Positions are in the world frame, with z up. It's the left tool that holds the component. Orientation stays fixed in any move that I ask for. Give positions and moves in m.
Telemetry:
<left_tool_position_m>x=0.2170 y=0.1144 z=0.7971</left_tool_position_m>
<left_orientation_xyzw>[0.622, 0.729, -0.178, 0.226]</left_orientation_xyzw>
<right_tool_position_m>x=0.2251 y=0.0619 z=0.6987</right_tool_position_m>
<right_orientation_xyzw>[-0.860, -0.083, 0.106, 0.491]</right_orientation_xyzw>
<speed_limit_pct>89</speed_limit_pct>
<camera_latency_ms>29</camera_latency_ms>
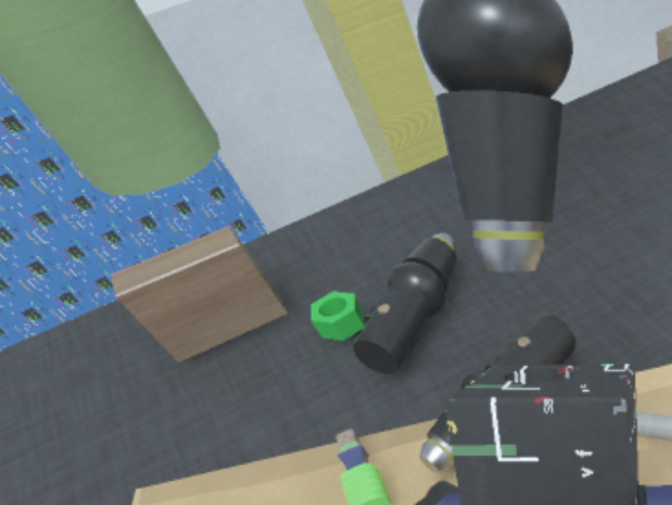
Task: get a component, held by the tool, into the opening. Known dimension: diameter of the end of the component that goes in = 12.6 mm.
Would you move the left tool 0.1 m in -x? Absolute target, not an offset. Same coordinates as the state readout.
x=0.1170 y=0.1144 z=0.7971
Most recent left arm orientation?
[0.622, 0.729, -0.178, 0.226]
